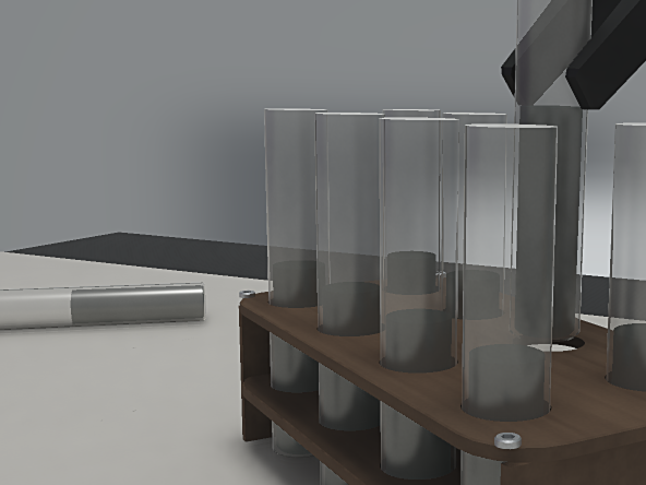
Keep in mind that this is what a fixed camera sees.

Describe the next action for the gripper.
Shift the held part 1.3 mm right and 0.6 mm to the far side. Then push it straight in.
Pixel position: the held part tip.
(544, 333)
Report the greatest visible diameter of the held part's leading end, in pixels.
63
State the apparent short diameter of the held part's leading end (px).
17
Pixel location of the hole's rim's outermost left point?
(512, 340)
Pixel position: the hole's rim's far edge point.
(548, 332)
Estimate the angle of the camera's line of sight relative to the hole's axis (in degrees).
75
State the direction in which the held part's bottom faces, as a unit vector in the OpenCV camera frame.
[-0.02, 0.98, 0.19]
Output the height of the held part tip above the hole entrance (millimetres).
2.6
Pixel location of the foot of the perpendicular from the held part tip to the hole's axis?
(548, 333)
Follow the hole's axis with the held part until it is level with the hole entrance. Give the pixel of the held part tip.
(544, 342)
